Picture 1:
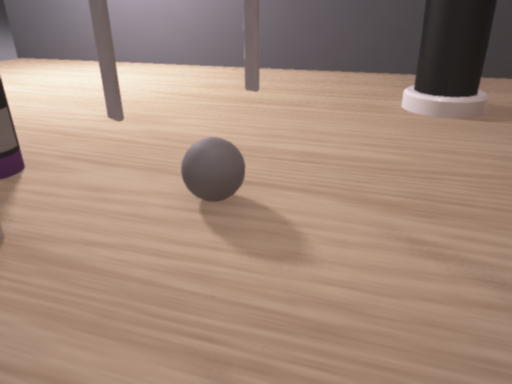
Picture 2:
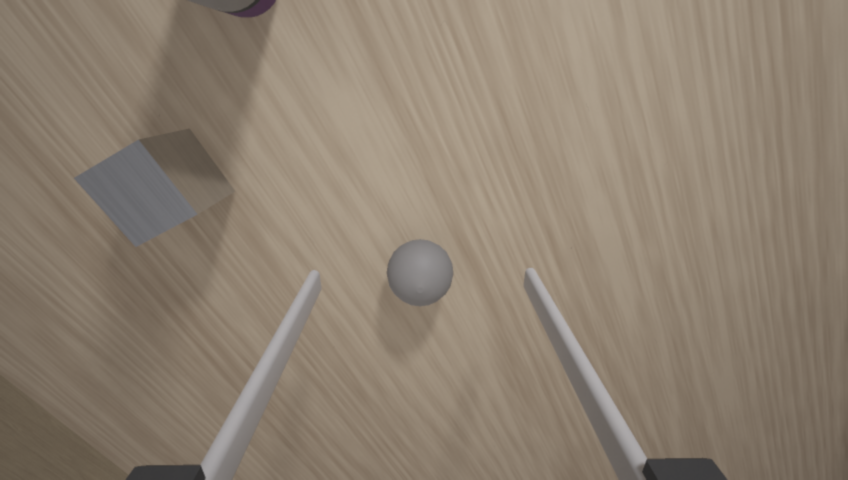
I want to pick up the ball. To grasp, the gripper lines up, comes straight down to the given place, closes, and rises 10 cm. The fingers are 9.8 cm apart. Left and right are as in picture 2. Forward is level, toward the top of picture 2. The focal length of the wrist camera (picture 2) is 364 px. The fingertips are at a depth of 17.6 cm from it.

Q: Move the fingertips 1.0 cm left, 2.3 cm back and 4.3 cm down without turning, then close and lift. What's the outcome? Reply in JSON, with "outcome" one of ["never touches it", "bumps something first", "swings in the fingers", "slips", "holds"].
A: {"outcome": "holds"}

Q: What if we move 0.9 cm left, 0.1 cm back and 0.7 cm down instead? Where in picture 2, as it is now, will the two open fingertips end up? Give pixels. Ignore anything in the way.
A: (305, 275) and (501, 273)

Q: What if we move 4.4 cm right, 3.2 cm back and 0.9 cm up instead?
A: (413, 344) and (609, 342)
